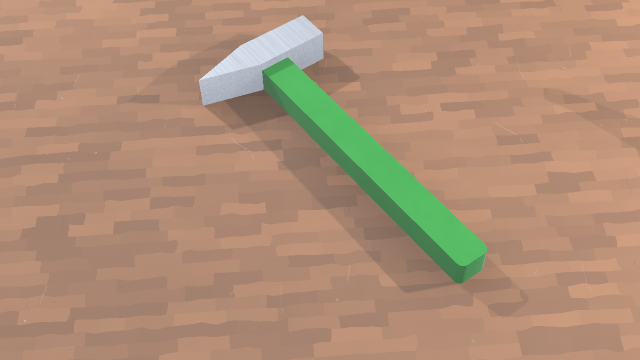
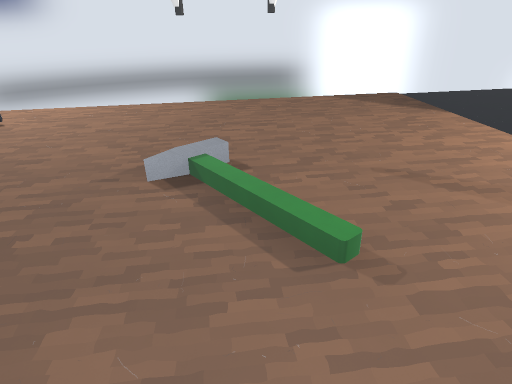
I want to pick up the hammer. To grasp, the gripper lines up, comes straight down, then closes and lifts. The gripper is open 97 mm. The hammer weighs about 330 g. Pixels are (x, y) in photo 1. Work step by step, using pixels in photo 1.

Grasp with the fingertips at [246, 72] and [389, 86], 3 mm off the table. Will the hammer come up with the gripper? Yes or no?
Way in: a finger hits the hammer at [232, 53].
Answer: No
